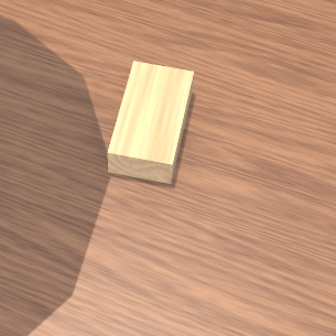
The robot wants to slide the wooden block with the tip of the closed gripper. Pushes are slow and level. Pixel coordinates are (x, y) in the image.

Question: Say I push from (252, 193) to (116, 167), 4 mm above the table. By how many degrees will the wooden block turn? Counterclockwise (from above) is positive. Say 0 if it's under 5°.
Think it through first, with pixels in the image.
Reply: In the image, it goes mostly left.
The center of mass is at (151, 120). Projected to the push's height, it's at (151, 125).
The push's line passes below the center of mass.
Pushing left, below the center of mass, turns it clockwise.
Answer: -42
